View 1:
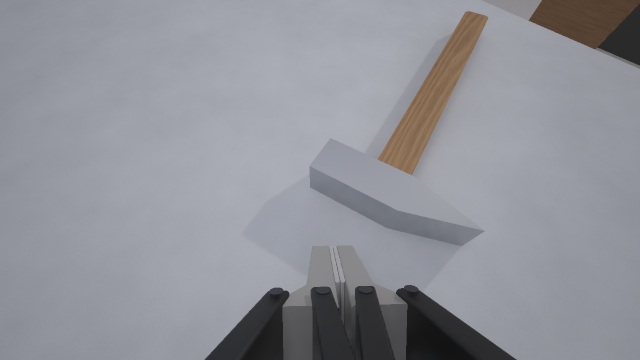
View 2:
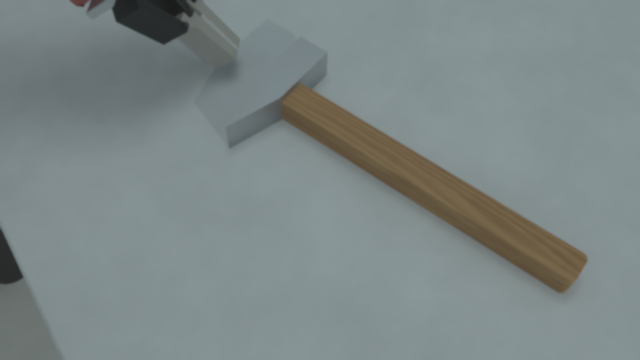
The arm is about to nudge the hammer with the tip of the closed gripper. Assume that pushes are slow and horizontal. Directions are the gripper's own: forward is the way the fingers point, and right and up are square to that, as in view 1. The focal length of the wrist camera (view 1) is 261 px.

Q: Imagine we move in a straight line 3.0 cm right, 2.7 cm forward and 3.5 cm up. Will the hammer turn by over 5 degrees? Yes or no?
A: No

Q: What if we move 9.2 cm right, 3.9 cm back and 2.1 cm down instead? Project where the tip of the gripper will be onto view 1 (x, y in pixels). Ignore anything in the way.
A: [573, 354]

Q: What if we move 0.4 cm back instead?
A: [333, 268]

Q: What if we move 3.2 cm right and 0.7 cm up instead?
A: [392, 251]

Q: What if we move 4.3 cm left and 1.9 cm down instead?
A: [251, 300]

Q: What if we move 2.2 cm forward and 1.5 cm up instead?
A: [329, 225]

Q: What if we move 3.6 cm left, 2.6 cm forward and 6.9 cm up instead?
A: [269, 136]
